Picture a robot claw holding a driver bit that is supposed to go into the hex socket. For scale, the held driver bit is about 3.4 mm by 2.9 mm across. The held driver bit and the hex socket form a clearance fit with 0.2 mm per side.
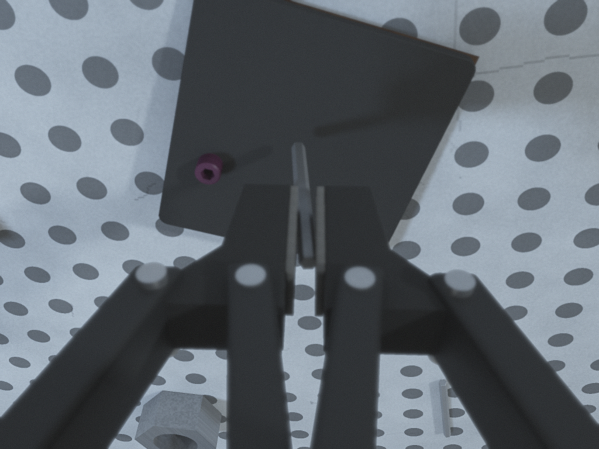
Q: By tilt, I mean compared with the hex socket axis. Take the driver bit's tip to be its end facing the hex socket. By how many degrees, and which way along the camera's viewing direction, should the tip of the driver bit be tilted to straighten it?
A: 7° toward the camera
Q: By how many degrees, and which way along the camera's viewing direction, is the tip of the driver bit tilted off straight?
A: 7° away from the camera
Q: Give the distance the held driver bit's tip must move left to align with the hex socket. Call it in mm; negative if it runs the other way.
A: 21.5
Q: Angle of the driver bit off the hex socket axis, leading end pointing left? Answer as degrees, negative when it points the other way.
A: 2
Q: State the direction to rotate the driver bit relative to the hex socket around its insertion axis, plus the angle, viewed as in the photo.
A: clockwise, 15°
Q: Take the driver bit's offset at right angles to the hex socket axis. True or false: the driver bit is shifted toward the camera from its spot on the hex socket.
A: True
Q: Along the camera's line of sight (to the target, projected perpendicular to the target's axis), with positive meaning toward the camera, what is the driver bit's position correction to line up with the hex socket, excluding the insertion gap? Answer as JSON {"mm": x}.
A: {"mm": -13.7}
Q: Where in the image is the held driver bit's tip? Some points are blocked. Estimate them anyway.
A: (298, 147)
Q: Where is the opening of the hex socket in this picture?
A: (207, 174)
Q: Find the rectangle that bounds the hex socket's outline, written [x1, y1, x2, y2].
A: [200, 168, 214, 180]
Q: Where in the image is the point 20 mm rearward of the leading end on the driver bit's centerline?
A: (301, 185)
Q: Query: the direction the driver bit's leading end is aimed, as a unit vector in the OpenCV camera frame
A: [-0.04, -0.53, 0.85]
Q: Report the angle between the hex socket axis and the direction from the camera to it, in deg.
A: 35
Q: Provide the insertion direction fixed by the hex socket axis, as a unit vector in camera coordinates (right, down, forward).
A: [0.02, -0.63, 0.78]
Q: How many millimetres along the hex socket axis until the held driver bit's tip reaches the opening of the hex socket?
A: 1.4 mm
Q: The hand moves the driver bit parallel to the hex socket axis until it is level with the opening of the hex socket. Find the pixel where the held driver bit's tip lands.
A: (298, 144)
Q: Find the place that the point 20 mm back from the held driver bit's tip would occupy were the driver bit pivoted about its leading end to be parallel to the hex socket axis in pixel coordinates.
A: (295, 194)
